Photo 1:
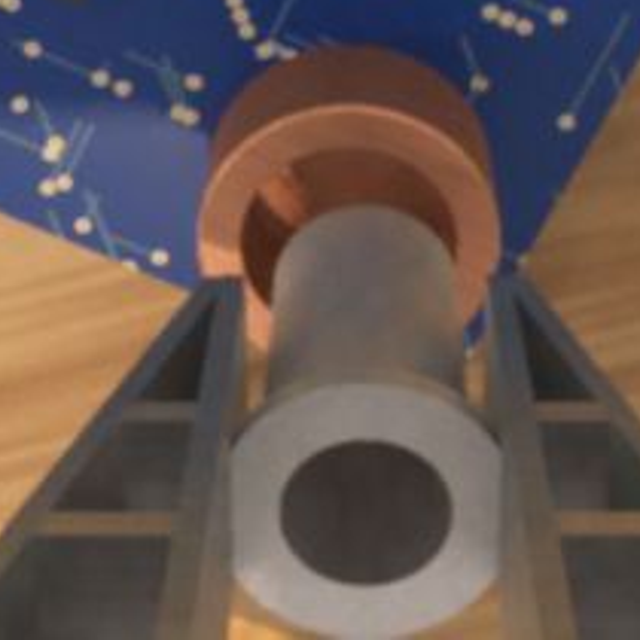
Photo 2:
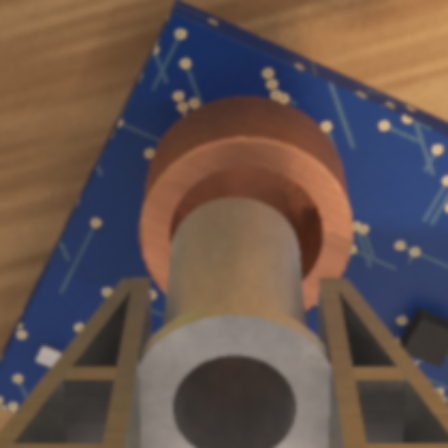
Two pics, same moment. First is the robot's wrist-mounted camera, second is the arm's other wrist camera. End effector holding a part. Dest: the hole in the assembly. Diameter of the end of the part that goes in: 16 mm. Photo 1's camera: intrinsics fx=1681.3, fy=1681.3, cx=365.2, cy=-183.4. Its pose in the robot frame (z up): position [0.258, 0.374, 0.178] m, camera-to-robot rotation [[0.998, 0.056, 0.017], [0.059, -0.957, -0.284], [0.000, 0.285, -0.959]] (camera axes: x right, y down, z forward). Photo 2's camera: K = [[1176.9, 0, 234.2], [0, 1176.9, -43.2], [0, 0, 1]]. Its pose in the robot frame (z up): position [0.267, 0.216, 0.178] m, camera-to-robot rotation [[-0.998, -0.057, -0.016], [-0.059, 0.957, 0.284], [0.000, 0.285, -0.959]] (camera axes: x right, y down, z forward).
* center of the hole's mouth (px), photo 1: (348, 245)
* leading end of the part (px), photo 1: (365, 286)
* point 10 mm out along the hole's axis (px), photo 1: (347, 307)
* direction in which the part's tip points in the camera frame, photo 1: [0.00, -0.28, 0.96]
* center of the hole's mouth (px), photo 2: (246, 236)
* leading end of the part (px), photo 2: (234, 255)
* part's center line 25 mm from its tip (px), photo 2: (234, 381)
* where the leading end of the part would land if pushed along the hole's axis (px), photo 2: (234, 231)
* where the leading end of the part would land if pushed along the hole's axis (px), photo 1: (365, 252)
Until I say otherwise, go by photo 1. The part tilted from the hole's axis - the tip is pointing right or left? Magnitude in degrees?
0 deg
